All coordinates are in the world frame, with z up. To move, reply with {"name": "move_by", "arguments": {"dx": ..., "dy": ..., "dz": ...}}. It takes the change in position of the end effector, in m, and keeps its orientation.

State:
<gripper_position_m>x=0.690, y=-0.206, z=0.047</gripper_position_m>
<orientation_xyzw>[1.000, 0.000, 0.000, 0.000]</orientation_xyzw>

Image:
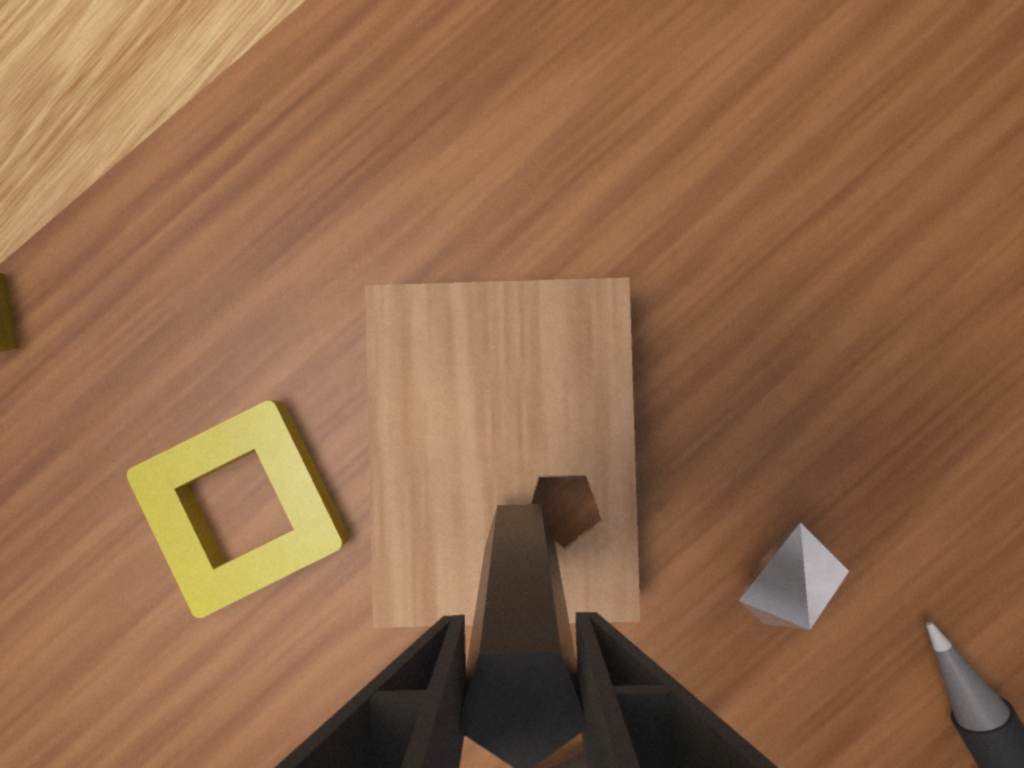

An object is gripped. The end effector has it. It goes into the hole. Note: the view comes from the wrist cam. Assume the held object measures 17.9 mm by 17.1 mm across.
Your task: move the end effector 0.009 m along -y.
{"name": "move_by", "arguments": {"dx": 0.000, "dy": -0.009, "dz": 0.000}}
